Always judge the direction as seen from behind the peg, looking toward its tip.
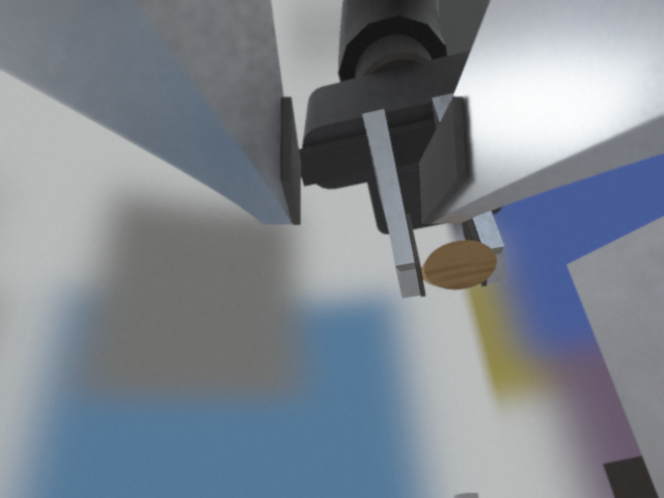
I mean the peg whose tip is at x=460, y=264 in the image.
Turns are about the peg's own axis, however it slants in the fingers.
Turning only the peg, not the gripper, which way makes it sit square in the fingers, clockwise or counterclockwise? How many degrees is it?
counterclockwise, 1 degree
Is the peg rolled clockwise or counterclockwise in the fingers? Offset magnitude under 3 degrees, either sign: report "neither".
neither
